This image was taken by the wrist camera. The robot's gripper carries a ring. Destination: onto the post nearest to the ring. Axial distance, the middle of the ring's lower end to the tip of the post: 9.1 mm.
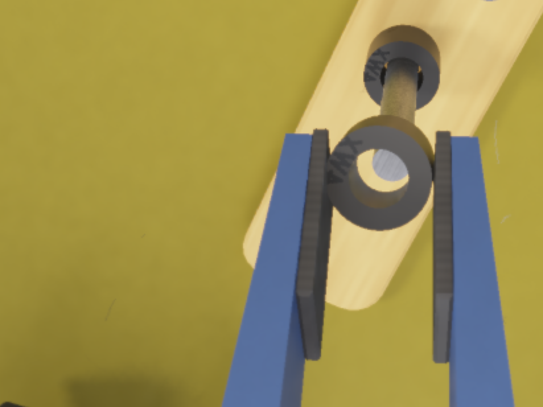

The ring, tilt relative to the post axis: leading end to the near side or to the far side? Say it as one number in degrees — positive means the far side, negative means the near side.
14
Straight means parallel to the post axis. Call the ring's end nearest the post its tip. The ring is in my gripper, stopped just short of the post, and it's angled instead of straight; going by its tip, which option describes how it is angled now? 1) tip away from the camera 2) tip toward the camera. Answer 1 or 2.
1
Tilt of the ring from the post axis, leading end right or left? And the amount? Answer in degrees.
4° right
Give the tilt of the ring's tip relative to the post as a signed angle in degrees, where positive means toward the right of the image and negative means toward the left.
+4°
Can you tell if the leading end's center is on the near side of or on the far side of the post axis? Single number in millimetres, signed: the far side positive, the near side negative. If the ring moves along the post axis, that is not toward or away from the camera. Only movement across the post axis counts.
-4
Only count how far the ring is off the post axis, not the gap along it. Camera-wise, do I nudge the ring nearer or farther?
farther
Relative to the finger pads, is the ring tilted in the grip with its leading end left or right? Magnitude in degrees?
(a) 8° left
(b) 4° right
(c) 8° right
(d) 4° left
b
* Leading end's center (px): x=385, y=164
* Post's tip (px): x=391, y=163
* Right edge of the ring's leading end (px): x=435, y=170
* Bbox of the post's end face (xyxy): [372, 146, 411, 181]
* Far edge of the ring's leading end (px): x=378, y=212
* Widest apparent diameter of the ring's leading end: 100 px
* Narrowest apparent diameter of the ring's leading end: 97 px
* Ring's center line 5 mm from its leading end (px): x=381, y=171
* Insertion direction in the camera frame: [0.05, -0.41, 0.91]
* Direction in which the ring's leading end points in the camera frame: [0.09, -0.16, 0.98]
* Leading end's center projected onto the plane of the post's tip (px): x=388, y=137
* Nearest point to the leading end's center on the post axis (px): x=388, y=192
